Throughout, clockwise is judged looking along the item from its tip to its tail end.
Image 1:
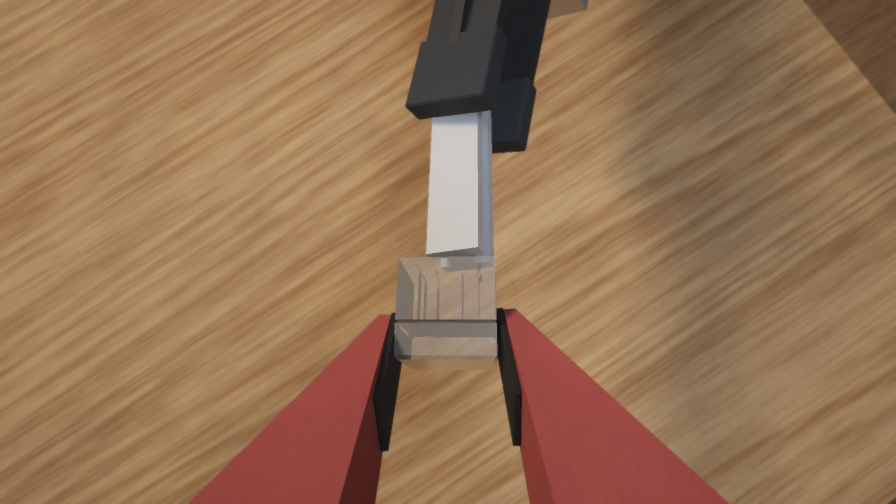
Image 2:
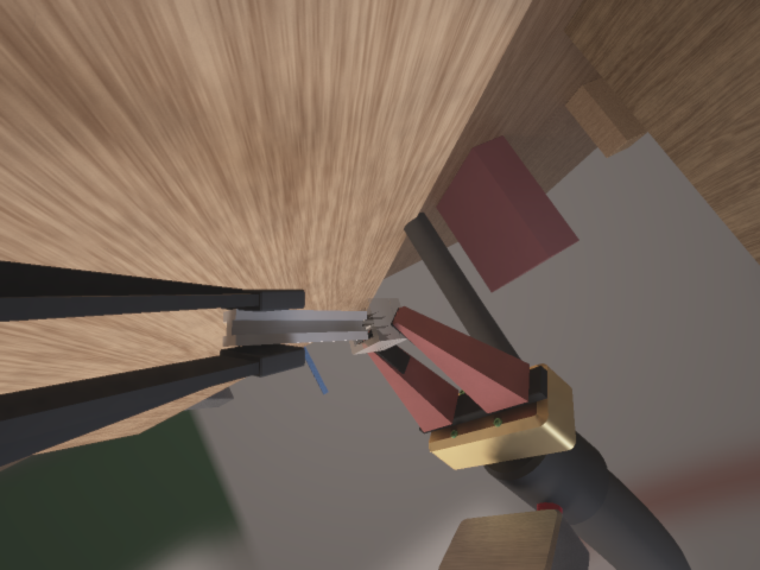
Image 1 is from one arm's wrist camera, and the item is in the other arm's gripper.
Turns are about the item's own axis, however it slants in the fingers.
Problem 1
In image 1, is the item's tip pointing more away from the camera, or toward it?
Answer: toward
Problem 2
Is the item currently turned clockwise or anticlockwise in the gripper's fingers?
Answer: clockwise
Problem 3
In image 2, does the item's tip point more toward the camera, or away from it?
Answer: away
